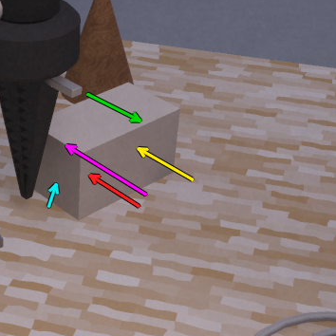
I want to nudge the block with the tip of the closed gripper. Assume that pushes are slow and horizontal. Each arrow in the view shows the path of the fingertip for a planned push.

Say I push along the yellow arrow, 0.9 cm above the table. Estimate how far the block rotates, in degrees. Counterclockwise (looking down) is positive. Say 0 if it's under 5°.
36
